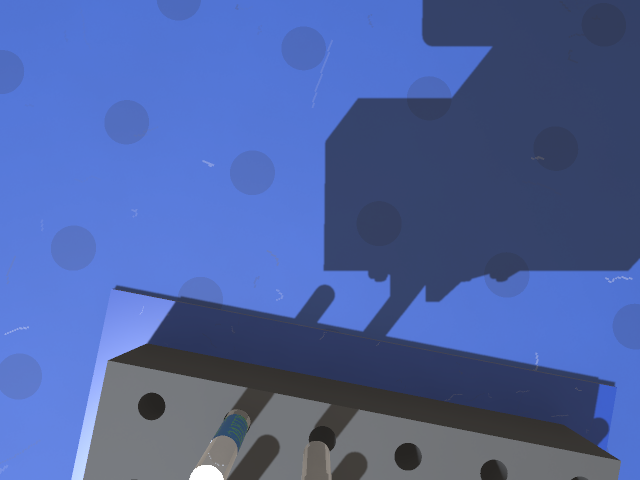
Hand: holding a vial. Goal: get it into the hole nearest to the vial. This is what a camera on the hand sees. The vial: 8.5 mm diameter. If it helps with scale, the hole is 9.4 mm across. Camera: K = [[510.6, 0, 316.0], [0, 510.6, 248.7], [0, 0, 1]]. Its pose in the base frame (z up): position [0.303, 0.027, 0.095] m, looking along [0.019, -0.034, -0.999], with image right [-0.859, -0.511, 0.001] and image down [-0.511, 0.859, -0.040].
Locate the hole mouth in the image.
[322, 439]
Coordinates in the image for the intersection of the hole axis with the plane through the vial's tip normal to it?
[322, 448]
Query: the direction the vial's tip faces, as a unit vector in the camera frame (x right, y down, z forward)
[0.00, 0.03, 1.00]
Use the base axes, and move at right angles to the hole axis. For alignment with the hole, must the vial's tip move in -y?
Yes
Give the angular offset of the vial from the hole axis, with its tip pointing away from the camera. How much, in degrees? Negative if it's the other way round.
0
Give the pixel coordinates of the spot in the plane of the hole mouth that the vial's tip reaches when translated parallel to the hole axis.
[316, 443]
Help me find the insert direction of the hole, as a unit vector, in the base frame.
[0.00, 0.00, -1.00]
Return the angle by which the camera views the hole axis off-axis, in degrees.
18°
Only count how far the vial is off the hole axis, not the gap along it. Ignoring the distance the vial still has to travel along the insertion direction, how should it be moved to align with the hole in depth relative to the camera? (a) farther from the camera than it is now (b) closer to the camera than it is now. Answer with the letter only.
b
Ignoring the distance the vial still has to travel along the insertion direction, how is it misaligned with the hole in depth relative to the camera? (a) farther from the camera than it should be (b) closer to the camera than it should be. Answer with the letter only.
a
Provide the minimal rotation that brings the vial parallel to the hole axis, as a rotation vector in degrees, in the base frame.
[0, 0, 0]
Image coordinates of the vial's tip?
[316, 453]
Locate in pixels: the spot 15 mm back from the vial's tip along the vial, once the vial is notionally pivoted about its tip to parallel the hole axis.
[316, 471]
